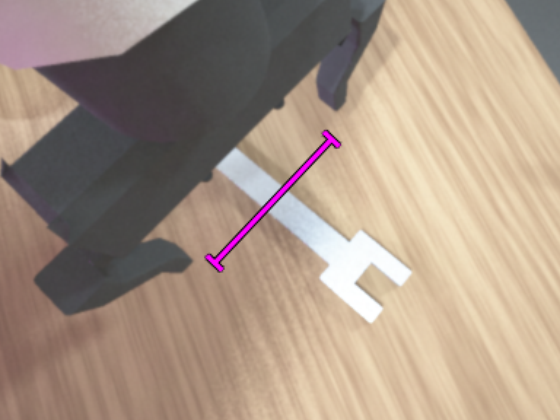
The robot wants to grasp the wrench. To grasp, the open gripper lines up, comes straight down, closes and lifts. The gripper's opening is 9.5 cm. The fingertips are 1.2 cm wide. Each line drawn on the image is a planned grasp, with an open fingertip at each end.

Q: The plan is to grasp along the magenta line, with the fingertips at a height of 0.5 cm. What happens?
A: It's held firmly, and lifts cleanly.
